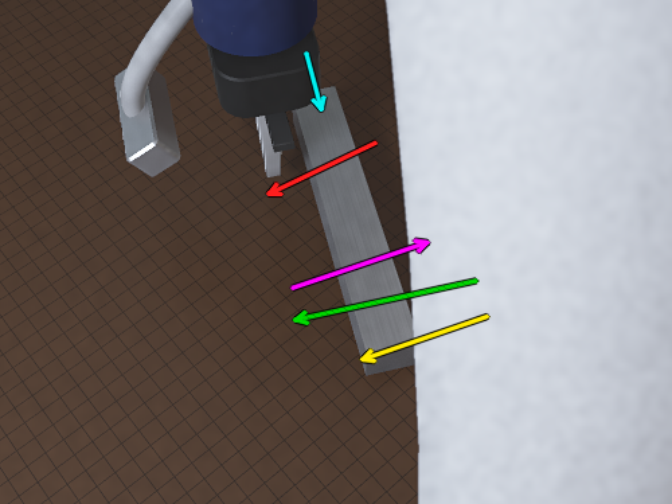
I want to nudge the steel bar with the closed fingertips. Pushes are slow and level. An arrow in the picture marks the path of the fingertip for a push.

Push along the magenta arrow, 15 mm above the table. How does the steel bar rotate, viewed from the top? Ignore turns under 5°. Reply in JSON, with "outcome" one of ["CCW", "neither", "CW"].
{"outcome": "CCW"}
